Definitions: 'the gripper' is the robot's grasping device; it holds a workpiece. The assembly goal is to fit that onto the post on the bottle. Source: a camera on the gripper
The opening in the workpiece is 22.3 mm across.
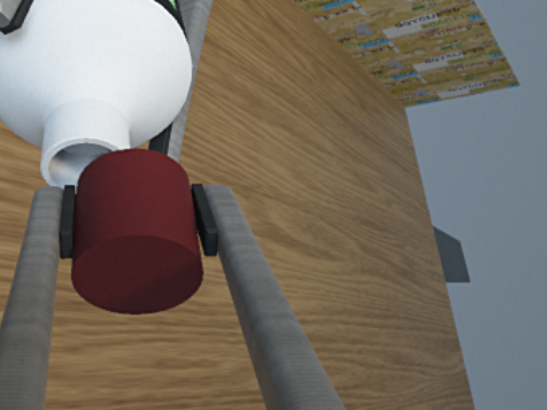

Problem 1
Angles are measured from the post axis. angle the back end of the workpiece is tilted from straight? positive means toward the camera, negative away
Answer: +2°
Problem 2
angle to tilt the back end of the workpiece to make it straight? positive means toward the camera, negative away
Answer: -2°
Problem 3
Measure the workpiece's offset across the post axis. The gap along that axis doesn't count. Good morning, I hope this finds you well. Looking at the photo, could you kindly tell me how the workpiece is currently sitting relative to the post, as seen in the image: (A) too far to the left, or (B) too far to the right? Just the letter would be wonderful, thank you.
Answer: B
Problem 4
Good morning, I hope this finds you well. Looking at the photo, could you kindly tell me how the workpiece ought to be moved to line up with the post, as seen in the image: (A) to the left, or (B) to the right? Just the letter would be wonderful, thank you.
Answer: A
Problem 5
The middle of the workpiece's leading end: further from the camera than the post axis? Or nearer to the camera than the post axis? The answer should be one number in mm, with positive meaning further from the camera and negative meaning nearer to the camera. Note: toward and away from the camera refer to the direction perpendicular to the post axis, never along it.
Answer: 0
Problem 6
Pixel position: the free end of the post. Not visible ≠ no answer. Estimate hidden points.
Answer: (85, 169)
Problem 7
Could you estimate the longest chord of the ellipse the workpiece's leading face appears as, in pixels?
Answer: 113
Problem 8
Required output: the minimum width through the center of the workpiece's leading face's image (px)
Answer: 77
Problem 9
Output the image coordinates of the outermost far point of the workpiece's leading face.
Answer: (132, 224)
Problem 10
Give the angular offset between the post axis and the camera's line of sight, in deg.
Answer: 49
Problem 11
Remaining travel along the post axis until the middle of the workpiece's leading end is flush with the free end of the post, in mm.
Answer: 6 mm
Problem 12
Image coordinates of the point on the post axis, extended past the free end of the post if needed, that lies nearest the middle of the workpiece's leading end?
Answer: (85, 188)
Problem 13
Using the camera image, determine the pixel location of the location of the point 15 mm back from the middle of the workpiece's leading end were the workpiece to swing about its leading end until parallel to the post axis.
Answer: (137, 247)
